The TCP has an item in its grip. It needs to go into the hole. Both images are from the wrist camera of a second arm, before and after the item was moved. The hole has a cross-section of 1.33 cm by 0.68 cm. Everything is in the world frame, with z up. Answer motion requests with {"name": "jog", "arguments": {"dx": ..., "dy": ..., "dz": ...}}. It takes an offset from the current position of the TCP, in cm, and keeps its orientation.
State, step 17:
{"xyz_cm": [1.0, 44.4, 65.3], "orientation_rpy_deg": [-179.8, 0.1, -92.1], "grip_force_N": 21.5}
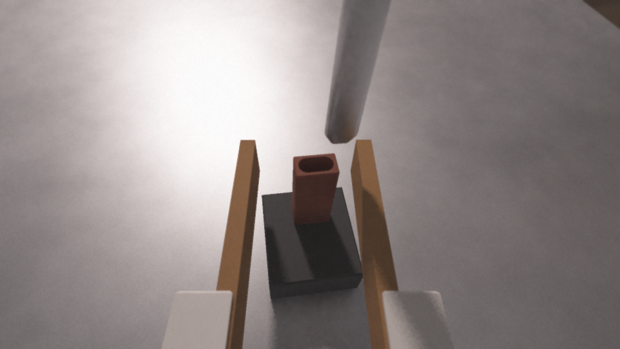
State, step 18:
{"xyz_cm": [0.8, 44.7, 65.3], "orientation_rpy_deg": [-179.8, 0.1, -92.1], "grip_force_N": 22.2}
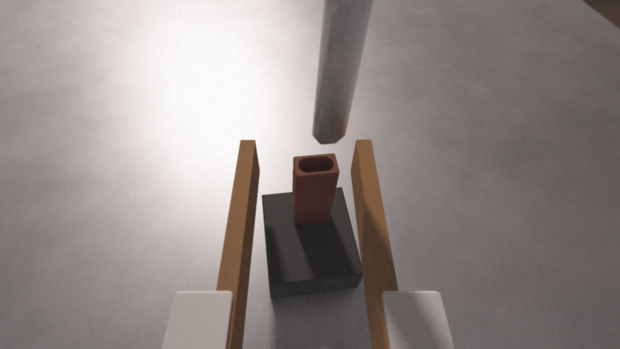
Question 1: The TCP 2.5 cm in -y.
{"name": "jog", "arguments": {"dx": 0.0, "dy": -2.5, "dz": 0.0}}

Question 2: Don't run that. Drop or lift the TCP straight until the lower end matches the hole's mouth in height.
{"name": "jog", "arguments": {"dx": 0.0, "dy": 0.0, "dz": -1.1}}

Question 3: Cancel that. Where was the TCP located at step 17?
[1.0, 44.4, 65.3]
